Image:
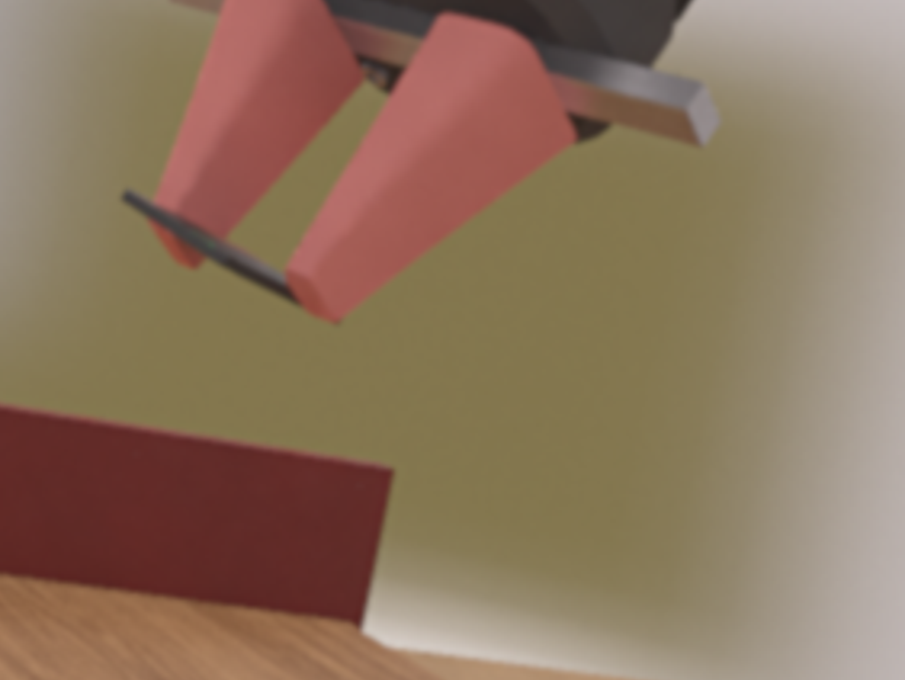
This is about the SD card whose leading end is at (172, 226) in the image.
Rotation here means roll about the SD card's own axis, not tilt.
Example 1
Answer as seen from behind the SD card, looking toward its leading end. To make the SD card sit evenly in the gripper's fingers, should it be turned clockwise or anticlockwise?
Clockwise
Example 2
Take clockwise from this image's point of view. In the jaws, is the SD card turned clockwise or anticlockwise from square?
Clockwise
